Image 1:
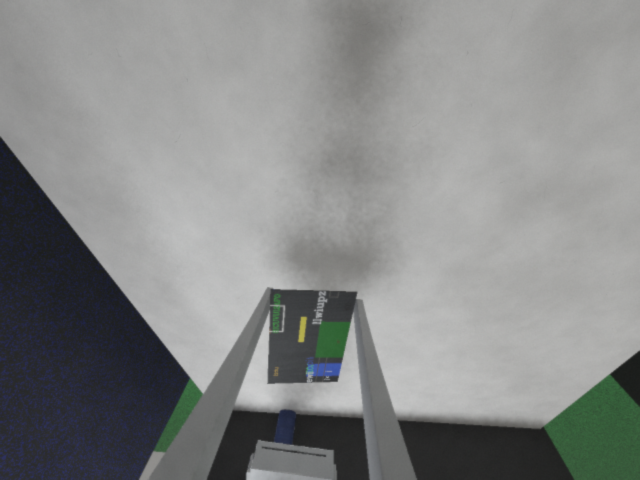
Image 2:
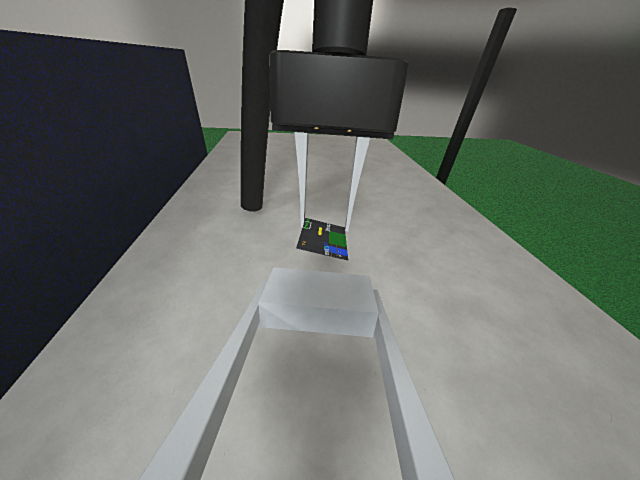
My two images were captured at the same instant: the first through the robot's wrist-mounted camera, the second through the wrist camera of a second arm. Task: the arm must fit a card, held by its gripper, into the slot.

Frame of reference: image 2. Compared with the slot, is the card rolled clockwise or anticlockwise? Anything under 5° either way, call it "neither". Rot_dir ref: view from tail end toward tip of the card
anticlockwise
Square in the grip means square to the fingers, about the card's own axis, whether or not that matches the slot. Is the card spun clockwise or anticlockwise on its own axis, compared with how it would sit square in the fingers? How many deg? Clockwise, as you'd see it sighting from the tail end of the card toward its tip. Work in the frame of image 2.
anticlockwise, 10°
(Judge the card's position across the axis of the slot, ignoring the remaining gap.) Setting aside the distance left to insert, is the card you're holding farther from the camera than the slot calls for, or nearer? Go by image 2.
Farther
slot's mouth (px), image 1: [293, 451]
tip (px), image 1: [303, 382]
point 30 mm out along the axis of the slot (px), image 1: [296, 430]
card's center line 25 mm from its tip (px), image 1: [306, 359]
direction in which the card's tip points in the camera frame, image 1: [-0.12, 0.91, 0.40]
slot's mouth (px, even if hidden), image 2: [318, 287]
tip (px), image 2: [322, 254]
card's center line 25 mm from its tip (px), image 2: [323, 243]
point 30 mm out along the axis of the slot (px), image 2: [320, 264]
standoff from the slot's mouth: 70 mm
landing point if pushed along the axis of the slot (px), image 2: [318, 301]
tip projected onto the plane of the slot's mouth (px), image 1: [296, 434]
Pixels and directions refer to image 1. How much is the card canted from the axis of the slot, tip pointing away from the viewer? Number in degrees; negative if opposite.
0
